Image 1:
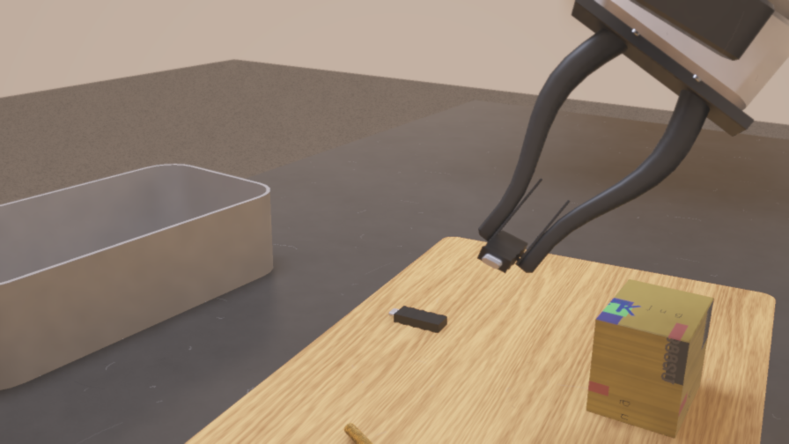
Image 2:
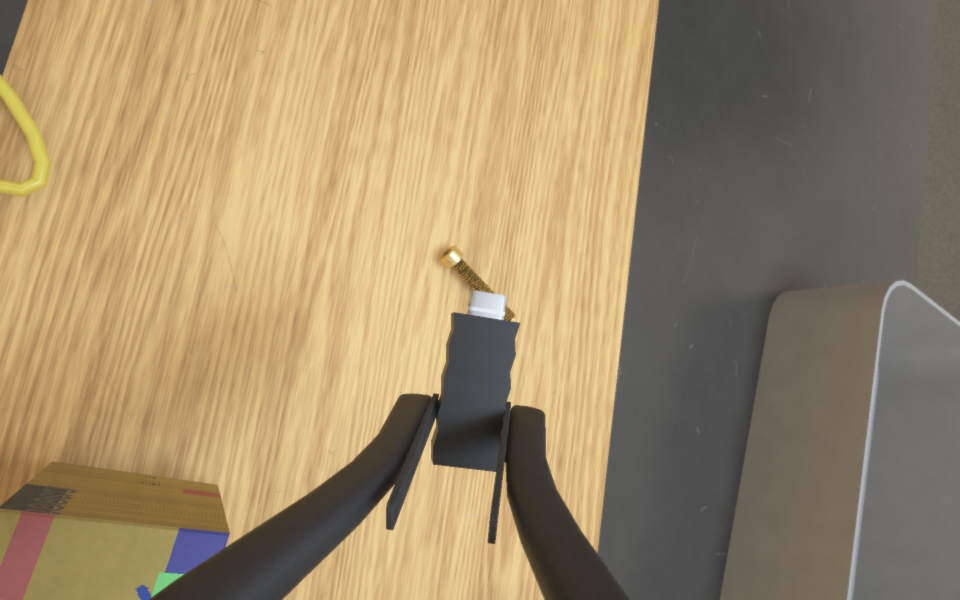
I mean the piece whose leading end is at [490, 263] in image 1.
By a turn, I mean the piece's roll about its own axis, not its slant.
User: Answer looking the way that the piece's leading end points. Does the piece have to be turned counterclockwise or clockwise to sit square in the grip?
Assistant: counterclockwise
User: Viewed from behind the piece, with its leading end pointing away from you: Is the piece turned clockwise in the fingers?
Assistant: yes
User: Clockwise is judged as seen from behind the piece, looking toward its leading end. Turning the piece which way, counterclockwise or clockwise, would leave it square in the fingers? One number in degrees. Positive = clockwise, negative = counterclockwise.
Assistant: -14
